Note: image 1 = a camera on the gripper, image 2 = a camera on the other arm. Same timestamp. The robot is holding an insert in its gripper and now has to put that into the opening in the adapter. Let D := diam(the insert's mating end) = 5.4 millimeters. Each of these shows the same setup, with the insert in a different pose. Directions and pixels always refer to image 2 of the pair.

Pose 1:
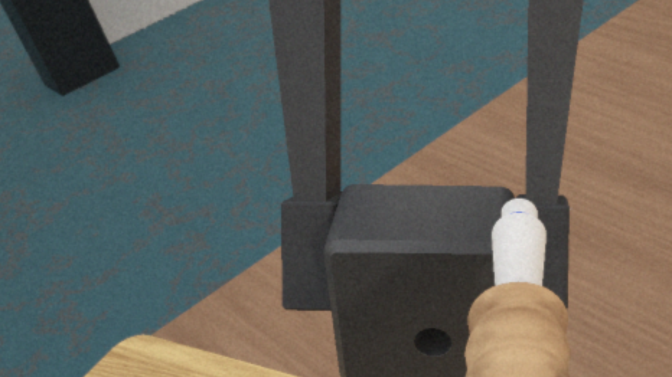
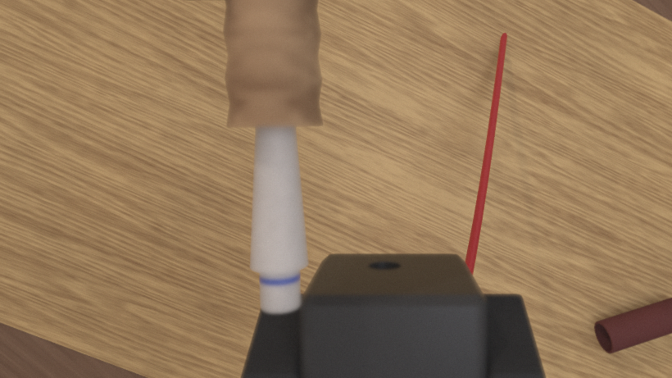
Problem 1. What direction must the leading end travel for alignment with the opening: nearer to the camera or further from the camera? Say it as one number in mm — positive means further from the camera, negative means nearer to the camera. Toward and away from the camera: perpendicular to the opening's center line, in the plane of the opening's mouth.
25.3
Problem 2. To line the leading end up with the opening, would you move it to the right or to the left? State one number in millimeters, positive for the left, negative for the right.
-16.5
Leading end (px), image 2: (280, 306)
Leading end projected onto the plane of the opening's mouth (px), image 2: (280, 313)

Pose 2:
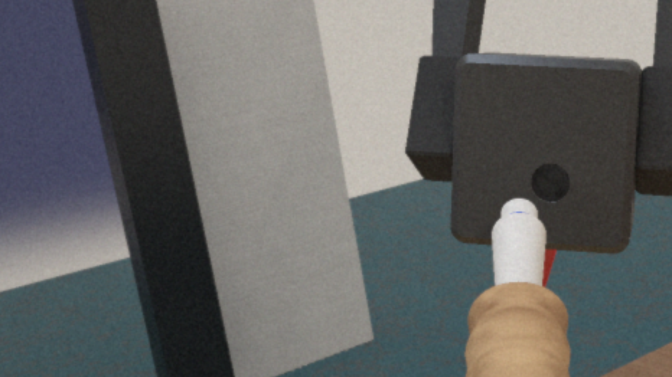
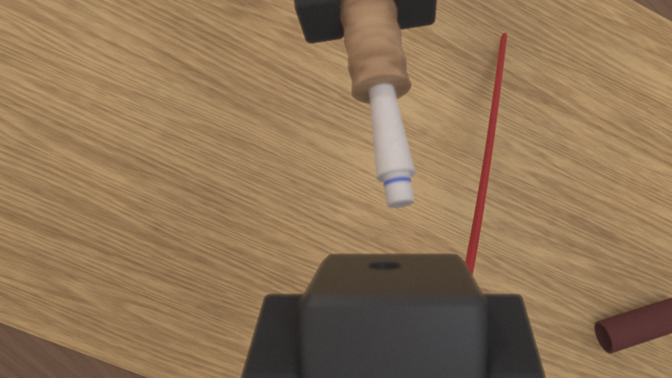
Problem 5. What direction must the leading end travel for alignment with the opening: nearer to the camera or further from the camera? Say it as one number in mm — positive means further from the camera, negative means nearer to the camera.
-3.0
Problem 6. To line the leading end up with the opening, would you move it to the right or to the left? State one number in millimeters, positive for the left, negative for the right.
3.1
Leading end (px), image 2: (400, 204)
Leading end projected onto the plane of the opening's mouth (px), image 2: (400, 261)

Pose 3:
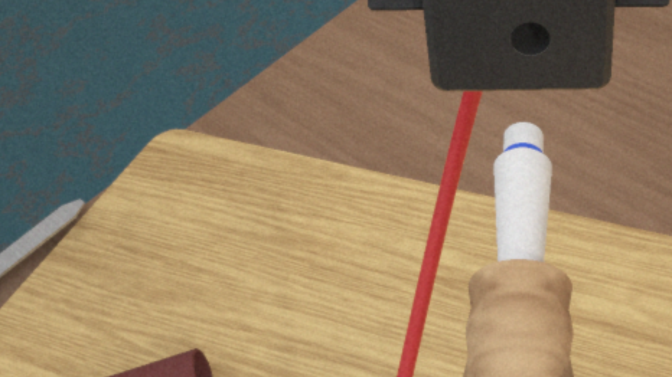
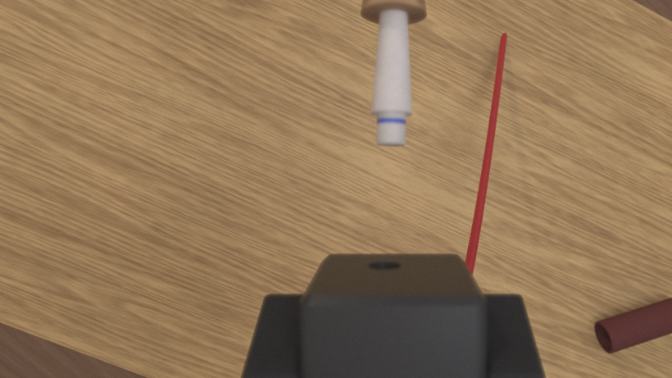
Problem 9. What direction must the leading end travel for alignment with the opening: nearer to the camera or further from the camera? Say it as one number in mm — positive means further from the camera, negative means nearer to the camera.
0.1
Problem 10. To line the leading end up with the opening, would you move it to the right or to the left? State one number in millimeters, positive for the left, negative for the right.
1.1
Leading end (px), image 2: (390, 144)
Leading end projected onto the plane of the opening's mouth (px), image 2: (390, 265)

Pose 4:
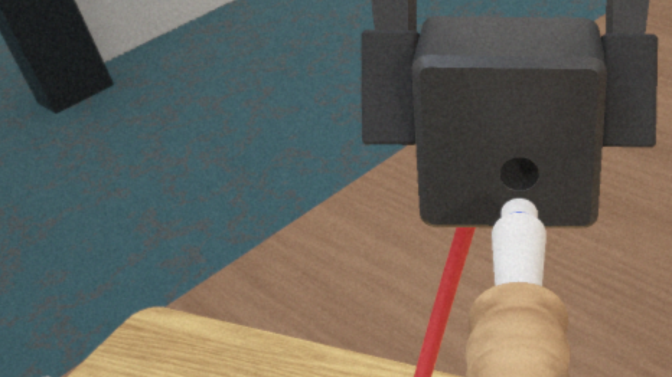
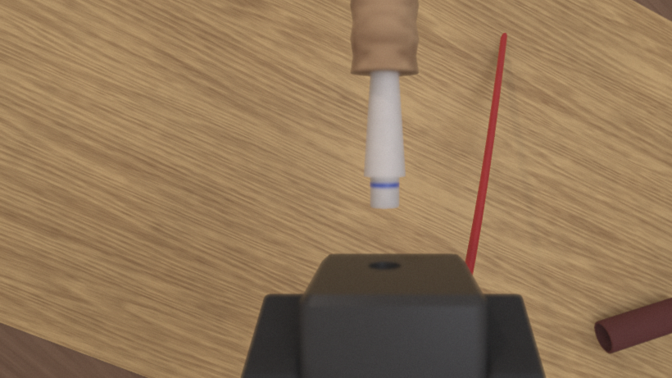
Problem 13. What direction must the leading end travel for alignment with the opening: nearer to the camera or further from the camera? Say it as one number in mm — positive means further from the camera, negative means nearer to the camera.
0.0
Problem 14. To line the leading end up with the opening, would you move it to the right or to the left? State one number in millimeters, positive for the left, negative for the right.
0.0
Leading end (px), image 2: (384, 206)
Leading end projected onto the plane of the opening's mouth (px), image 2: (384, 265)

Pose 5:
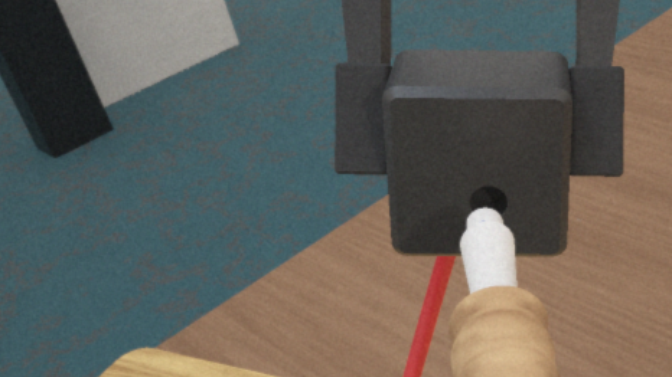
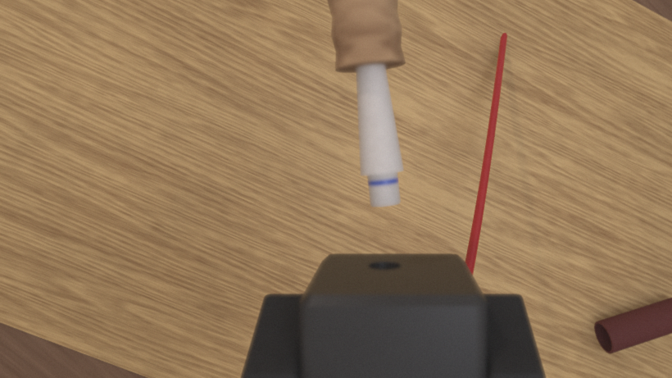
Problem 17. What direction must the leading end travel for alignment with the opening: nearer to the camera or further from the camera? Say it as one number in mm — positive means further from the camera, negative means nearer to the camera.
3.5
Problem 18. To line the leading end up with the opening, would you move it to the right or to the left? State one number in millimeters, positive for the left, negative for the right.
0.2
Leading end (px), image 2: (385, 204)
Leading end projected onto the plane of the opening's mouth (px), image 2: (385, 270)

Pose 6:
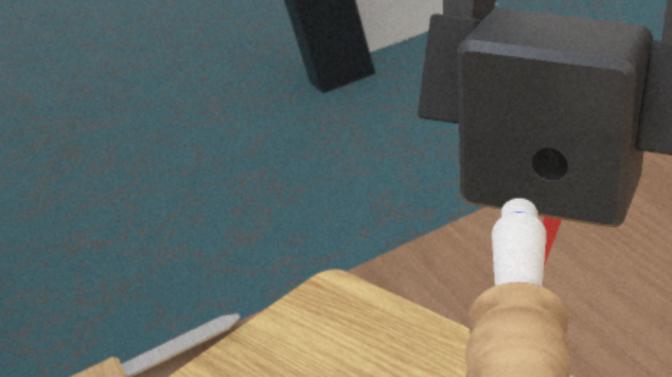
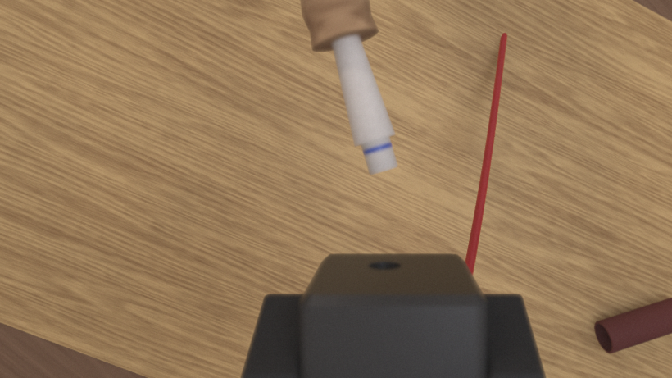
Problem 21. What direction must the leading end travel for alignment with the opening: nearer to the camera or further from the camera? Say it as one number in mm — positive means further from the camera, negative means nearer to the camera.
1.4
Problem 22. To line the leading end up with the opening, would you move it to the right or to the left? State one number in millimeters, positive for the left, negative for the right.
-0.1
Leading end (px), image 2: (383, 170)
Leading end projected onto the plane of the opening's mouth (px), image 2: (383, 267)
